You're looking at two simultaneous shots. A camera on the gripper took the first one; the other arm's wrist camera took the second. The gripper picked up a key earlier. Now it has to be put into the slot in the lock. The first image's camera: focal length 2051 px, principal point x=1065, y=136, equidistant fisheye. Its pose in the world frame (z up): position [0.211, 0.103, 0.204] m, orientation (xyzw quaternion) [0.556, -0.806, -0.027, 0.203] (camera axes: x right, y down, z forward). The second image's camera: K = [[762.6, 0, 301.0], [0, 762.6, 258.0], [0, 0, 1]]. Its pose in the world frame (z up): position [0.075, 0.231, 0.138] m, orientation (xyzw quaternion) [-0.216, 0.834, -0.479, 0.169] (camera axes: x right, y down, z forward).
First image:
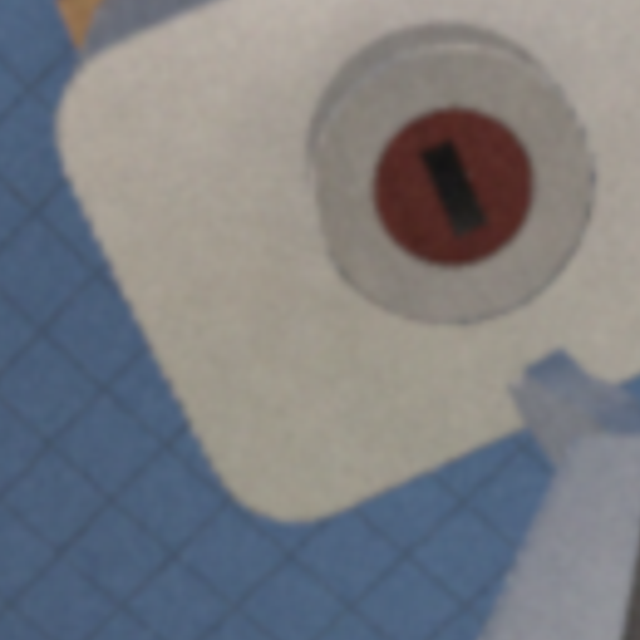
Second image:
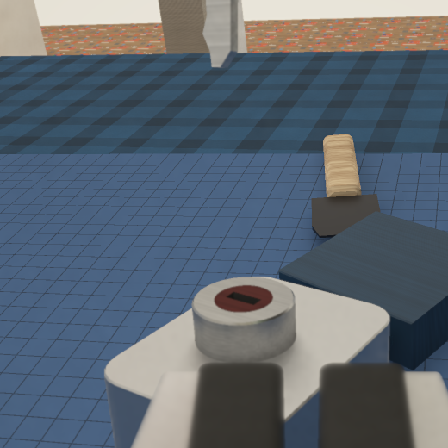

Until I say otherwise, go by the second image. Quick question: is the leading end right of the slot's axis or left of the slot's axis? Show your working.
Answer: Leading end at x=219, y=67, slot at x=243, y=298
Gap along the axis ≈ 50.0 mm
Pushed straight in, it lands at x=234, y=297
Its miss has a component of 8.7 px left
Scale that way ≈ 4.56 px/mm
Offset = 8.7 / 4.56 = 1.9 mm
Answer: Left
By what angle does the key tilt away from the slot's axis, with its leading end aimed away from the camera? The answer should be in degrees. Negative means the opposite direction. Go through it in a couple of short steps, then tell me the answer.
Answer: If it were straight, the key would be seen about 80° from end-on
It's seen about 93° from end-on
Its tail end leans 93 - 80 = 13° away from the camera, so its leading end points toward the camera
Answer: -13
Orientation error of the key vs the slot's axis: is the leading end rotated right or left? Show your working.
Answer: Leading end at x=219, y=67
10 mm back along its center line: x=219, y=13
If it were straight, that would be at x=216, y=13
The difference has a component of 3.5 px right
At about 5.29 px/mm, that's 3.5 / 5.29 = 0.7 mm
Its tail end leans asin(0.7 / 10) = 4° that way, so its leading end points left
Answer: Left
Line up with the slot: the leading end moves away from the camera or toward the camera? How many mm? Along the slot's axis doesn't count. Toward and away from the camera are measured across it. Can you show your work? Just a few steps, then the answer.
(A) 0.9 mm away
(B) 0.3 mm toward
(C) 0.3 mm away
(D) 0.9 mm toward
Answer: The second image: leading end at x=219, y=67, slot at x=243, y=298
The first image: leading end at x=531, y=391, slot at x=453, y=188
Let g be the gap along the axis, d the offset away from the second image's camera, and s the offset to the right in the second image
s ≈ -1.9 mm
In the second image it looks 44.9 mm out along the axis: 0.89 g + 0.45 d = 44.9
In the first image it looks -0.5 mm across the axis (right is positive): 0.78 d + 0.63 s = -0.5
Solving: g = 50.0 mm, d = 0.9 mm
Answer: D
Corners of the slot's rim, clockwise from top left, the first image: x=417, y=152, x=452, y=137, x=489, y=223, x=455, y=238
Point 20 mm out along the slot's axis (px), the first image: x=485, y=262
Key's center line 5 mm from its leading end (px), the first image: x=560, y=408
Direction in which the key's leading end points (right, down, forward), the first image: [-0.54, -0.07, 0.84]
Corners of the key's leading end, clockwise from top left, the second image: x=211, y=67, x=220, y=67, x=227, y=67, x=219, y=67
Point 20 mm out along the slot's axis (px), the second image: x=238, y=213
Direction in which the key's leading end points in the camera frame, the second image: [-0.02, 0.98, 0.19]
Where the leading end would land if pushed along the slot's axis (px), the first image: x=438, y=167
